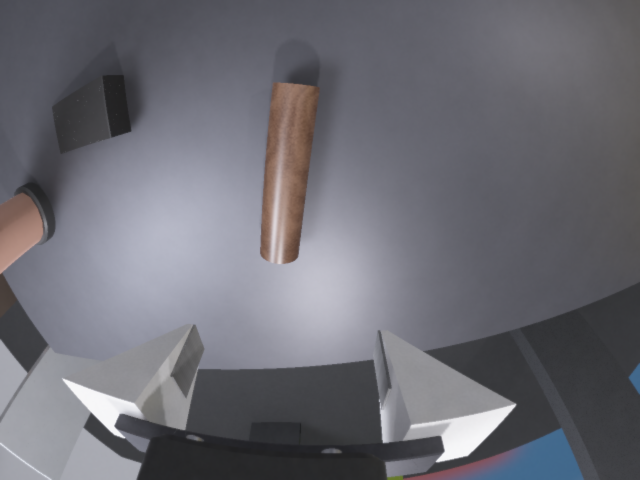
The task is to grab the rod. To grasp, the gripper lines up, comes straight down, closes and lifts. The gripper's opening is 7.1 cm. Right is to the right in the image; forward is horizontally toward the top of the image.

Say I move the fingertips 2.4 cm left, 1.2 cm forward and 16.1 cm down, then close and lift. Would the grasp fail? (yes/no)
no

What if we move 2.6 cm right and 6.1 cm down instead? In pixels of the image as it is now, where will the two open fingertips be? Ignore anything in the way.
(279, 260) and (404, 260)

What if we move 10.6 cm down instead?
(251, 225) and (352, 226)

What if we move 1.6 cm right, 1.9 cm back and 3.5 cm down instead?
(257, 317) and (390, 317)

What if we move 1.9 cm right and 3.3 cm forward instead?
(228, 274) and (439, 274)
